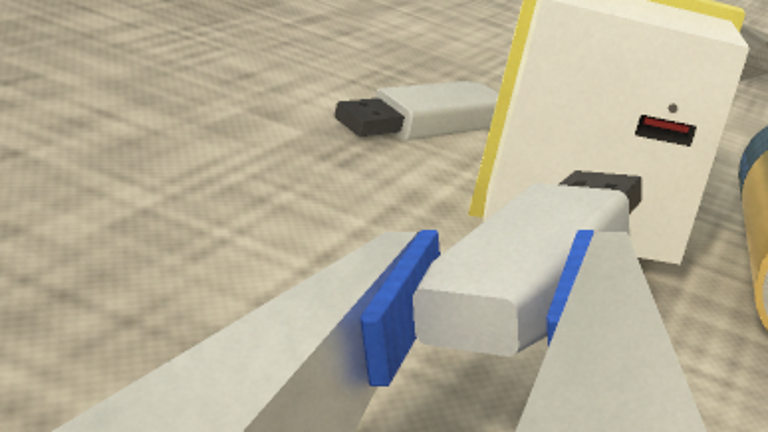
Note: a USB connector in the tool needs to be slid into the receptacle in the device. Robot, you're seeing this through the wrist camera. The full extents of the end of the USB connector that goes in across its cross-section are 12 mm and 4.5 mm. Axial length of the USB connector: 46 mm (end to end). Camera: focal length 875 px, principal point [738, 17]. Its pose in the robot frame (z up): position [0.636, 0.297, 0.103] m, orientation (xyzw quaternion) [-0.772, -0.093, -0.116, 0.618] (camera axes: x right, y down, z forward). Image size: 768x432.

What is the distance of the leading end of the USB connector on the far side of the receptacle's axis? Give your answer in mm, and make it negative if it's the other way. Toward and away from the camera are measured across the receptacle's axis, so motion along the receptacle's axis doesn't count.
-8.5

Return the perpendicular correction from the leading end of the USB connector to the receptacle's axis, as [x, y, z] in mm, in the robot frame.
[14.7, 3.2, -1.8]

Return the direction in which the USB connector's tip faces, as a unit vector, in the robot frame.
[0.23, 0.97, 0.02]

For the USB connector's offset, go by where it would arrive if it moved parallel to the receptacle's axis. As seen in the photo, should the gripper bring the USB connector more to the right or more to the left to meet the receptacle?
It should bring it more to the right.

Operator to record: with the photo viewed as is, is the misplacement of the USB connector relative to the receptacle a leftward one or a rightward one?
Leftward

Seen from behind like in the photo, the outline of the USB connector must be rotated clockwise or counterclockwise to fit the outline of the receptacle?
clockwise

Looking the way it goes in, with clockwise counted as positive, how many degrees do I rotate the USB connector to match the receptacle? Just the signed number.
+17

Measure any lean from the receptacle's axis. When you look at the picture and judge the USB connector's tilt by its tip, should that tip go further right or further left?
The tip should go further left.

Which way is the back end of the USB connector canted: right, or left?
It's canted left.

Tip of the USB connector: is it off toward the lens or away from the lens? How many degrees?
Away from the lens, 11°

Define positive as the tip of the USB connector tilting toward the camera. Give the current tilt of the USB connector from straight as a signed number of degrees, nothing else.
-11

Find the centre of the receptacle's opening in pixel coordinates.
[665, 130]

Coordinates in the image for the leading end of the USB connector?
[608, 185]

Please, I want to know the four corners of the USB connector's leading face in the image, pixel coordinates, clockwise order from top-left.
[574, 169], [642, 175], [642, 201], [575, 195]

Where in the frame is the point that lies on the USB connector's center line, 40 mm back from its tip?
[488, 299]

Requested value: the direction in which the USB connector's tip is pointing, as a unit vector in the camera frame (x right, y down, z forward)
[0.23, -0.17, 0.96]

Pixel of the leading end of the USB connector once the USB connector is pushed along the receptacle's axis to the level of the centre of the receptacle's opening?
[598, 108]

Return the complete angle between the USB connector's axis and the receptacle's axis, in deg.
25°
